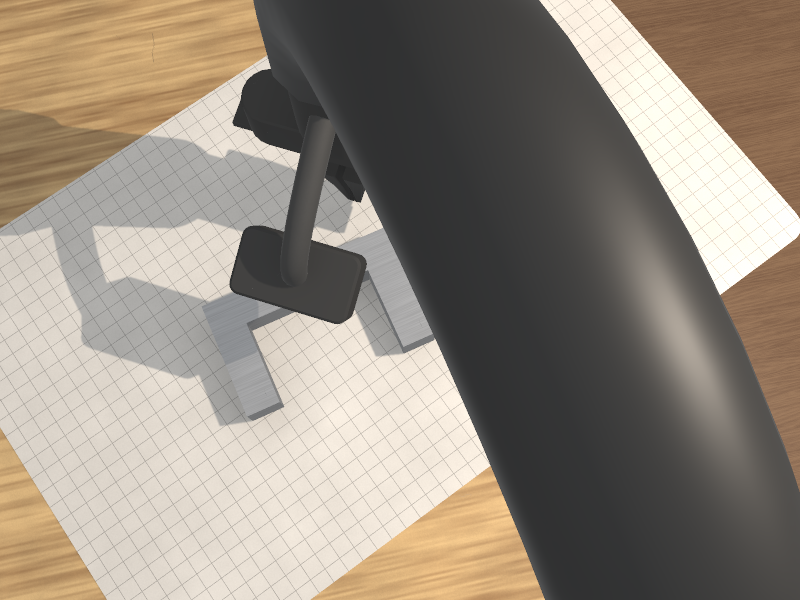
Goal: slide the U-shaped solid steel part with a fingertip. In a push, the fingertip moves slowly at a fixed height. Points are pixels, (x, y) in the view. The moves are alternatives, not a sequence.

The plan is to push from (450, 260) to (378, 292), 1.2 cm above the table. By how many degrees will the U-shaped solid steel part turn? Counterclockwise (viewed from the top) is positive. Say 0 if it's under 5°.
0

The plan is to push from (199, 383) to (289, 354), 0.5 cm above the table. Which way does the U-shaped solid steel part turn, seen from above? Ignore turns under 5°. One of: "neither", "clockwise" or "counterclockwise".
counterclockwise

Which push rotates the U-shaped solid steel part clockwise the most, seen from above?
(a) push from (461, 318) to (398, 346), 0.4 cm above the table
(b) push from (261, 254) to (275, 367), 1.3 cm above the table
(a)

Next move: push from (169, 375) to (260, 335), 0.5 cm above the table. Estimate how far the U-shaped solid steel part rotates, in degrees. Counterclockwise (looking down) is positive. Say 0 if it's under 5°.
0

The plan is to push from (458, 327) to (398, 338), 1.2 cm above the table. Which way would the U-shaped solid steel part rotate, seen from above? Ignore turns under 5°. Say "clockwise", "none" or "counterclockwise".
clockwise

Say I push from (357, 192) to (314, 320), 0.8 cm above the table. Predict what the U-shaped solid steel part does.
It slides, and turns clockwise by about 15° (seen from above).
